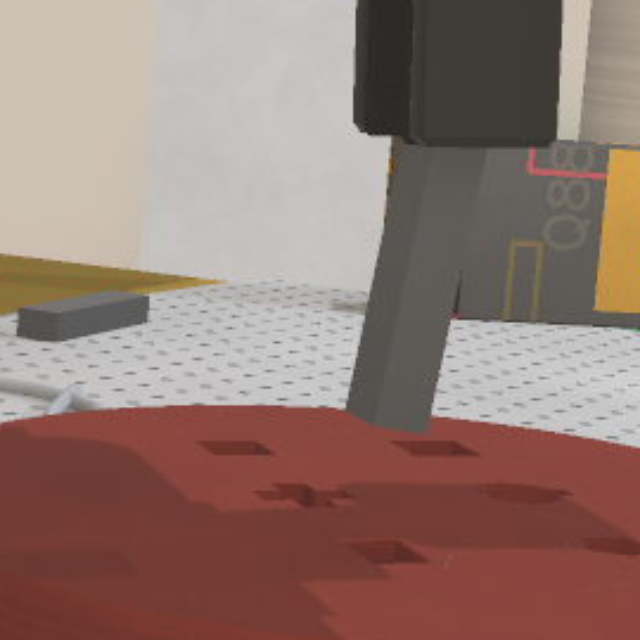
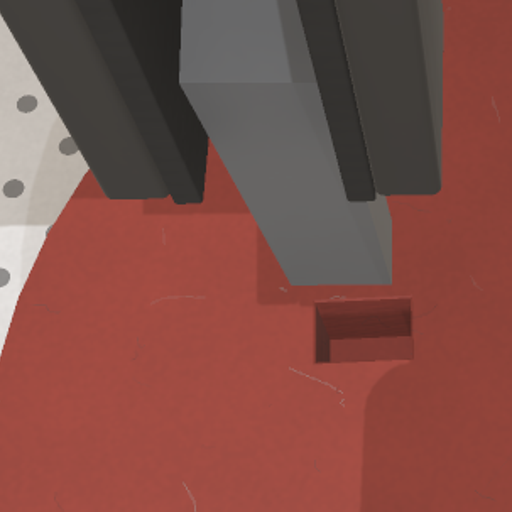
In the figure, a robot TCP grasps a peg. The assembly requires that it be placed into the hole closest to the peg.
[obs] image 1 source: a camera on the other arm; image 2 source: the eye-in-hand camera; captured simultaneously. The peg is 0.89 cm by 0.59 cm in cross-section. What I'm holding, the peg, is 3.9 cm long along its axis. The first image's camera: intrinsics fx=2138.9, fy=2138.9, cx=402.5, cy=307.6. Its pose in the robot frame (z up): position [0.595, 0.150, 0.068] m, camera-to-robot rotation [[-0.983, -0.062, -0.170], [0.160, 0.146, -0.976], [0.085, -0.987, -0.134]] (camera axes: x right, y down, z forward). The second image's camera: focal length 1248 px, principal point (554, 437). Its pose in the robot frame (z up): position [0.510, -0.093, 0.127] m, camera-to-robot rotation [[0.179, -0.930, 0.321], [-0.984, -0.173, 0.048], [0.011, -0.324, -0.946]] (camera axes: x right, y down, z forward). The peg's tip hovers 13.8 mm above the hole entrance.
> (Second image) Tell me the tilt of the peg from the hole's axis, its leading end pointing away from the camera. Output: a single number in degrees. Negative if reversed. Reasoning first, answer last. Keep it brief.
If it were straight, the peg would be seen about 29° from end-on
It's seen about 21° from end-on
Its rear end leans 29 - 21 = 8° nearer to the camera, so its leading end points further from the camera
Answer: 8
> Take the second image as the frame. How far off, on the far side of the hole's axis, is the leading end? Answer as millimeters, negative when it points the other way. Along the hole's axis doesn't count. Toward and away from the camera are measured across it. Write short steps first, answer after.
The second image: leading end at (341, 253), hole at (363, 329)
The first image: leading end at (385, 422), hole at (385, 550)
Let g be the gap along the axis, d the offset away from the second image's camera, and s the offset to the right in the second image
s ≈ 0.3 mm
In the second image it looks 7.0 mm out along the axis: 0.42 g + 0.91 d = 7.0
In the first image it looks 13.2 mm out along the axis: 0.97 g - 0.16 d + 0.19 s = 13.2
Solving: g = 13.8 mm, d = 1.3 mm
Answer: 1.3
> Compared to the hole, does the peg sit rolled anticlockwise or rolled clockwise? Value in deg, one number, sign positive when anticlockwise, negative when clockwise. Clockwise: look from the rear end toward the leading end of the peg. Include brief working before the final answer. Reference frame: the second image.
Across its leading end, its midline runs from (291, 253) to (391, 253)
Matched to the hole, that would run from (291, 255) to (391, 251)
So it's rolled about 2° clockwise
Answer: -2
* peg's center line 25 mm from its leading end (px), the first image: (435, 188)
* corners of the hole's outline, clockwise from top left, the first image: (340, 539), (396, 538), (431, 562), (373, 563)
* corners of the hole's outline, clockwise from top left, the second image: (314, 301), (410, 297), (411, 357), (314, 362)
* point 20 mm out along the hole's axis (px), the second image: (331, 233)
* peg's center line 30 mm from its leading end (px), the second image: (282, 101)
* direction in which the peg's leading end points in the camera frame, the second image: [-0.04, 0.19, 0.98]
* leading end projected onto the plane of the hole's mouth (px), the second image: (362, 317)
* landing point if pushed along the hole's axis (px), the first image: (374, 551)
